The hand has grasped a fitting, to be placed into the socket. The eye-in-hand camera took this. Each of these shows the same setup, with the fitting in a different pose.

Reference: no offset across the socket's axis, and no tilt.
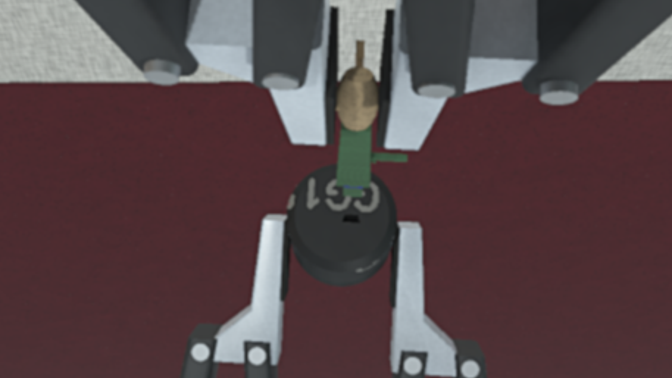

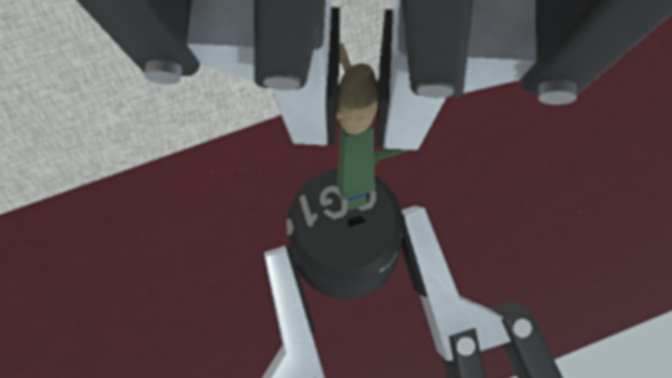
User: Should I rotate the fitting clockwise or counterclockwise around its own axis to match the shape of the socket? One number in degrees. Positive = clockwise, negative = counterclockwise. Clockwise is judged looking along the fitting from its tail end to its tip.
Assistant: 0.0

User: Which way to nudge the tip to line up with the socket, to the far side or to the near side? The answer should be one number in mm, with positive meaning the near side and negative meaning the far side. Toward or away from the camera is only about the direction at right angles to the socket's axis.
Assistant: -0.1

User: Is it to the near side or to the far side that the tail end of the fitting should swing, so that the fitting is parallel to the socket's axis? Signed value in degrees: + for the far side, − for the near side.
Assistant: 0.1

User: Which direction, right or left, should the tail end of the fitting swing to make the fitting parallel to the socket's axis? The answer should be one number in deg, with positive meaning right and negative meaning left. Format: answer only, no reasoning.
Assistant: -0.2
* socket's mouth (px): [355, 220]

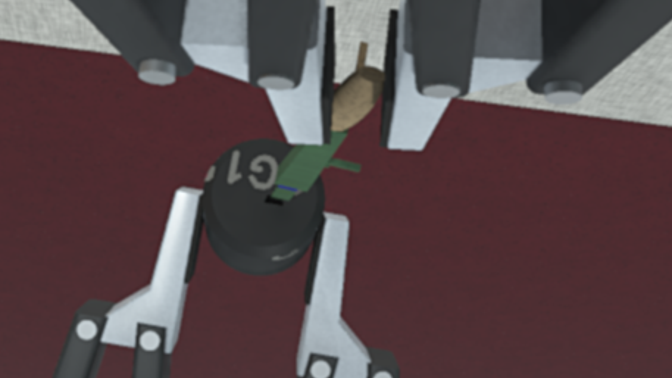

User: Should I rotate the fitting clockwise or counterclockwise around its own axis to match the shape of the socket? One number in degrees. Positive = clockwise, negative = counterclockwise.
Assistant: -1.0

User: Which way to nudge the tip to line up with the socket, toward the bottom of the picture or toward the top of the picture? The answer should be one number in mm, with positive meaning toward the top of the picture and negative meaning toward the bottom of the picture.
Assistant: -0.4

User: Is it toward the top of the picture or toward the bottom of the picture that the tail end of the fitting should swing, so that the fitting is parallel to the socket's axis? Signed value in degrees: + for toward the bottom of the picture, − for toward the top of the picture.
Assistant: 0.5

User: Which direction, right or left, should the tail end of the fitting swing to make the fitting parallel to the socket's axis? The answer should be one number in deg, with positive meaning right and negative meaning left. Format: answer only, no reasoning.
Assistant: -8.1
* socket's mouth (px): [274, 199]

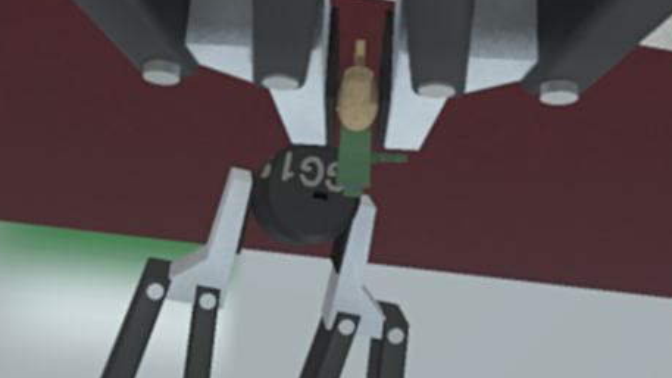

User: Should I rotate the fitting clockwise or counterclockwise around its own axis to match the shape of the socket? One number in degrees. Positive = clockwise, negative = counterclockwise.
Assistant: 6.2

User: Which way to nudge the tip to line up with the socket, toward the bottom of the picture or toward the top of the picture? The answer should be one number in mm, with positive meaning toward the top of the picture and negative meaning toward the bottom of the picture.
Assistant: 2.7

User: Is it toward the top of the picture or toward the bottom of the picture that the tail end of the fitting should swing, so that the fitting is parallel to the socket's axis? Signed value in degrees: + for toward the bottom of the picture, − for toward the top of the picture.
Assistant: 10.0

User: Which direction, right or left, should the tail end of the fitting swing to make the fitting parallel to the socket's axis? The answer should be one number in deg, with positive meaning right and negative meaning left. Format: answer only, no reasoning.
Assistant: 11.6
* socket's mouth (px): [320, 195]

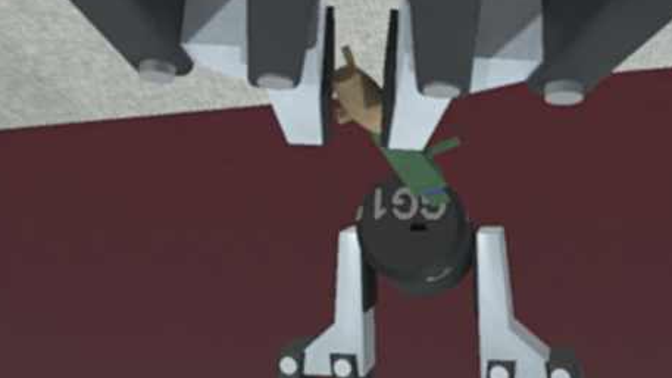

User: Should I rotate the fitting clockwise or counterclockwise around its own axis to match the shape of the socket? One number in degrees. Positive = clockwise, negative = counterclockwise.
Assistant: 20.3

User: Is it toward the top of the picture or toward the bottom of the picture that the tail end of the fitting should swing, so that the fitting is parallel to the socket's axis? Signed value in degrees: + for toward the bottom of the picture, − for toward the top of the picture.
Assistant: 1.7

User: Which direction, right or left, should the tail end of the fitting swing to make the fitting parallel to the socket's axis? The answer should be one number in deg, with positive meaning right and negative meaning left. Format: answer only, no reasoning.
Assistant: 3.3
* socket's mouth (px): [418, 226]
